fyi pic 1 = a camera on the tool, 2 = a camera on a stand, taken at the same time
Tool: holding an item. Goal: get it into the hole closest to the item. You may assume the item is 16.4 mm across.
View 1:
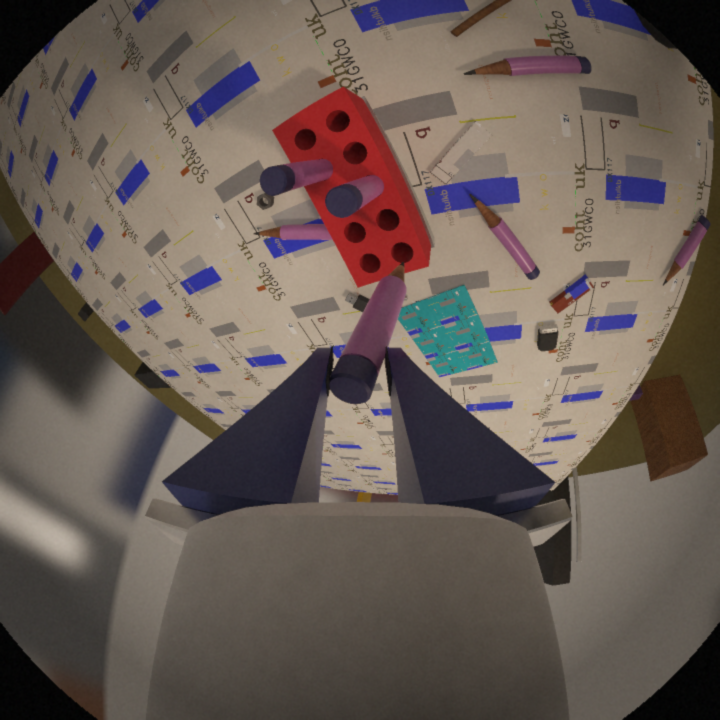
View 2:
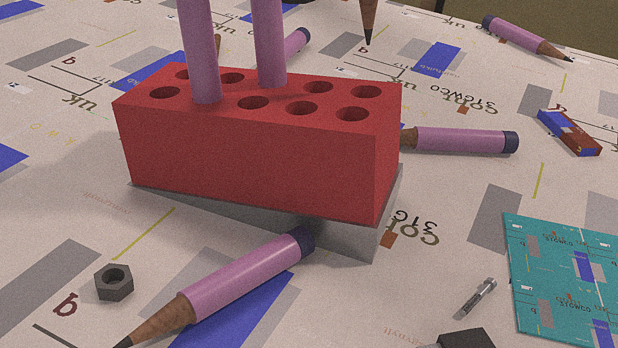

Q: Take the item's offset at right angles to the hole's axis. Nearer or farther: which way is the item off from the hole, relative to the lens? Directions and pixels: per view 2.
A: Farther
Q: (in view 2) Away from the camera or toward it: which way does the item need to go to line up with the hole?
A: toward
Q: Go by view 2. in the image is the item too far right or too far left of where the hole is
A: too far right
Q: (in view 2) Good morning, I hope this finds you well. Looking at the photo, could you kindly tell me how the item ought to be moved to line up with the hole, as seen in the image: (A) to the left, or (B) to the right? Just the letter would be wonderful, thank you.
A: A
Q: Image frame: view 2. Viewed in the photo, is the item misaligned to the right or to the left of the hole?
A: Right
